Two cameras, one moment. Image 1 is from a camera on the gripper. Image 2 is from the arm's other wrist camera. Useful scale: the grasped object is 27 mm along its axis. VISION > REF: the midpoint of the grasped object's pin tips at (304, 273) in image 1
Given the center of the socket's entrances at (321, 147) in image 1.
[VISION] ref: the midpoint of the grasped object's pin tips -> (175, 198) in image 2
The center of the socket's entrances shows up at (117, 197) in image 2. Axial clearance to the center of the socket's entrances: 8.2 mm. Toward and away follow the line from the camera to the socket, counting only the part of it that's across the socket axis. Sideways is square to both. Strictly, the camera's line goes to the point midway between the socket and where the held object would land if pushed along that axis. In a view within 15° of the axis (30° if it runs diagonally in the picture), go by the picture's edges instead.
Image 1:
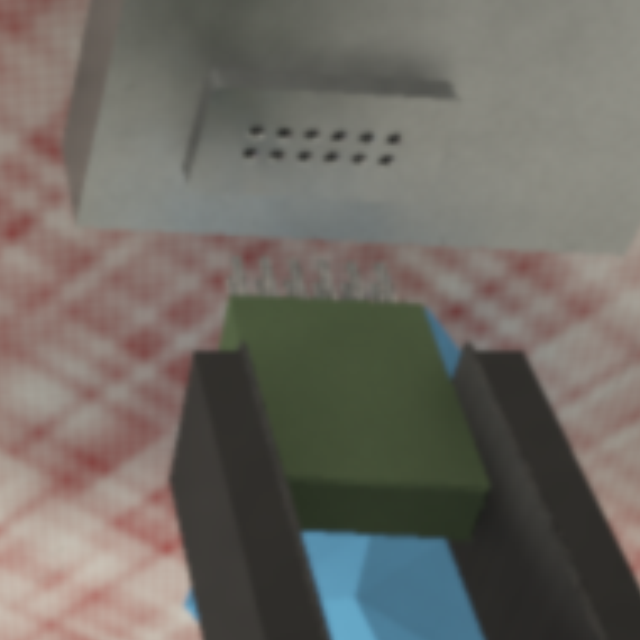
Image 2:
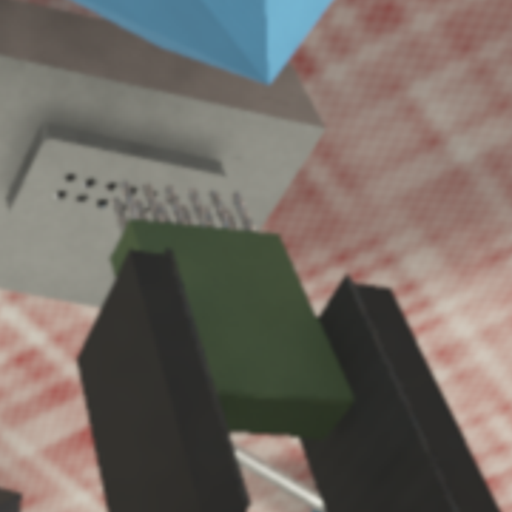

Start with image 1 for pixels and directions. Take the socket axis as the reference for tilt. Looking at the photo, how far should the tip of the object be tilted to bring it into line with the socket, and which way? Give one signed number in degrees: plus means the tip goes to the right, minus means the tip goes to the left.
-2°

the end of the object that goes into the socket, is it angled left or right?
right

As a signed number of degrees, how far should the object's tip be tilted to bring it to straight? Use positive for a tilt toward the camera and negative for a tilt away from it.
+5°

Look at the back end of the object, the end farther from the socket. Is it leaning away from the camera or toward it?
Toward it

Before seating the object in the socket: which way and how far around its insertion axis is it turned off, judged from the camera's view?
counterclockwise 4°

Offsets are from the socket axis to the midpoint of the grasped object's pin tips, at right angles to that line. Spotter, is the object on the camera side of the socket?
No

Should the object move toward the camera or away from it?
toward

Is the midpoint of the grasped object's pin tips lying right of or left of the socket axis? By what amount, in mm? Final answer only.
5.2 mm left

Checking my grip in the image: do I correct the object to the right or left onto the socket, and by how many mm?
Right, 5.2 mm
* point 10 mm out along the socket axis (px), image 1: (350, 221)
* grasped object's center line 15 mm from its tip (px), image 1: (338, 394)
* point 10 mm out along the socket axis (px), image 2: (135, 259)
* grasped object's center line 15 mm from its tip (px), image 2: (218, 310)
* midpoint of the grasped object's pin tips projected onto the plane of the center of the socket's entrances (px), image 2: (158, 148)
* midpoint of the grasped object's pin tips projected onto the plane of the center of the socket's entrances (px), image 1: (283, 212)
